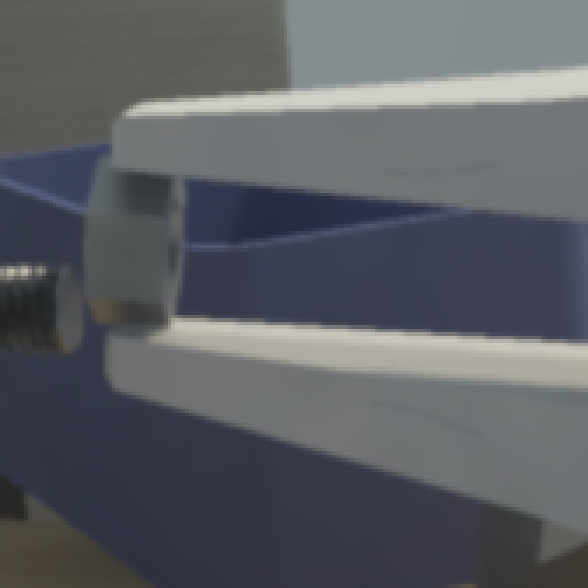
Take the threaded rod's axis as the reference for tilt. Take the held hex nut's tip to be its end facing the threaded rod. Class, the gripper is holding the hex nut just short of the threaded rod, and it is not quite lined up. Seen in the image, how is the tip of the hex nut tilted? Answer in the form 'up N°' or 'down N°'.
up 5°
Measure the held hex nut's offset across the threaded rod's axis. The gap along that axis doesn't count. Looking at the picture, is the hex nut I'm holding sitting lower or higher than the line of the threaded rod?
higher
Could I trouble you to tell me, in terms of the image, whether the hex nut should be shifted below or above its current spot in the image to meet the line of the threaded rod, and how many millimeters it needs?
Below, 9.0 mm
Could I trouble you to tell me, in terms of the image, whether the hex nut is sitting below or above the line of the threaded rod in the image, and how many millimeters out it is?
Above, 9.0 mm
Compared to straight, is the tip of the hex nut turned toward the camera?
Yes
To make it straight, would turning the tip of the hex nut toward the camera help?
No
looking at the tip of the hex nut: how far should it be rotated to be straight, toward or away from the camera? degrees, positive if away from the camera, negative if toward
+5°
